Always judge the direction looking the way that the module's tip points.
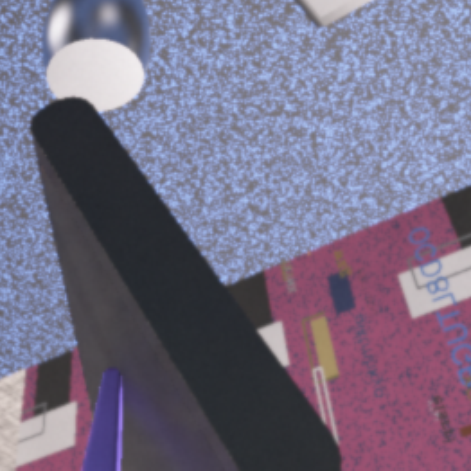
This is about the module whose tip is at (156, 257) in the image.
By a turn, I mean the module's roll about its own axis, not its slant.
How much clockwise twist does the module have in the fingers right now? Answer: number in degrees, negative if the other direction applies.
31
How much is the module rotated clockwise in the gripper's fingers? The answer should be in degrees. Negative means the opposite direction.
31
